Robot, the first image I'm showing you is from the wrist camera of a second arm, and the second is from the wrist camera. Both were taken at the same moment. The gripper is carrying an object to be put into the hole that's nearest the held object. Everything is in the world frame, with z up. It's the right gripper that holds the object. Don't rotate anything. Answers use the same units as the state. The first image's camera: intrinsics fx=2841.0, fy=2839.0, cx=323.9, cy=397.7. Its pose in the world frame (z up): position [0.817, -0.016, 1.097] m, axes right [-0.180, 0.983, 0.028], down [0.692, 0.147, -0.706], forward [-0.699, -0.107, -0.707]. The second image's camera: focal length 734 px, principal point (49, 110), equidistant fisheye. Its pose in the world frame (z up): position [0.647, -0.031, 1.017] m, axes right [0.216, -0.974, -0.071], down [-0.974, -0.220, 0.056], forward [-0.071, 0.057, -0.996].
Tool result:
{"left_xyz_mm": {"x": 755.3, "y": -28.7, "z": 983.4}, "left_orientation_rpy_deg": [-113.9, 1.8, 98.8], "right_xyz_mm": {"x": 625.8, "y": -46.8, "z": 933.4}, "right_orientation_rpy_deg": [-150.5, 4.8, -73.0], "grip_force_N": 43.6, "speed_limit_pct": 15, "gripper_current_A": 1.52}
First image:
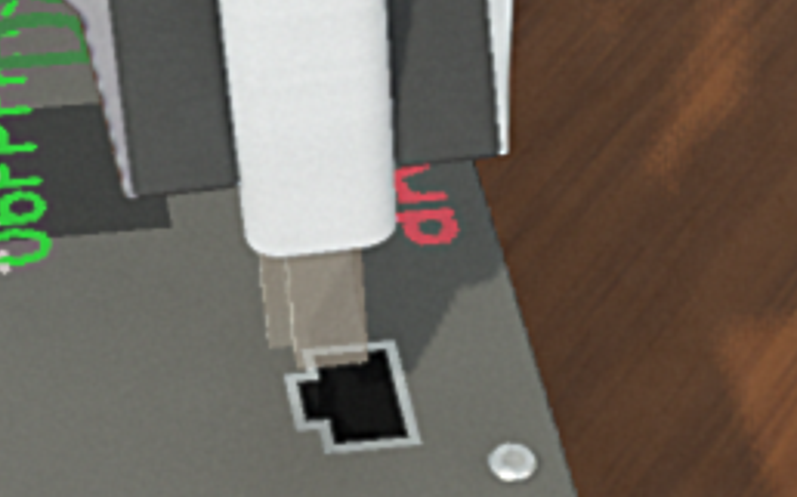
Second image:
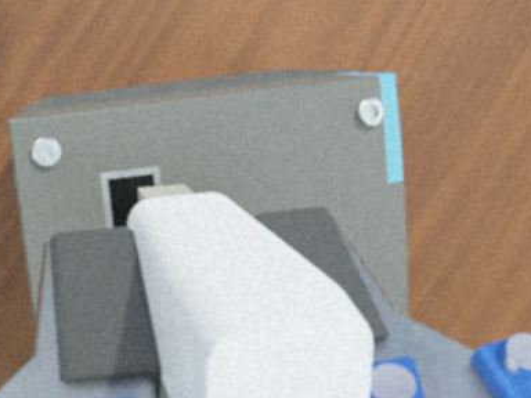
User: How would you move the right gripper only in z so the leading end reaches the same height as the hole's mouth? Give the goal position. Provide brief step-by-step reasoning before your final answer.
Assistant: Now at {"x": 625.8, "y": -46.8, "z": 933.4}
Move by {"x": 0.0, "y": 0.0, "z": -9.8}
x: 625.8 + 0.0 = 625.8
y: -46.8 + 0.0 = -46.8
z: 933.4 - 9.8 = 923.6
Final answer: {"x": 625.8, "y": -46.8, "z": 923.6}
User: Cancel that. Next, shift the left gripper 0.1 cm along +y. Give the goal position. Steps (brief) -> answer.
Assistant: Now at {"x": 755.3, "y": -28.7, "z": 983.4}
Move by {"x": 0.0, "y": 1.0, "z": 0.0}
x: 755.3 + 0.0 = 755.3
y: -28.7 + 1.0 = -27.7
z: 983.4 + 0.0 = 983.4
Final answer: {"x": 755.3, "y": -27.7, "z": 983.4}
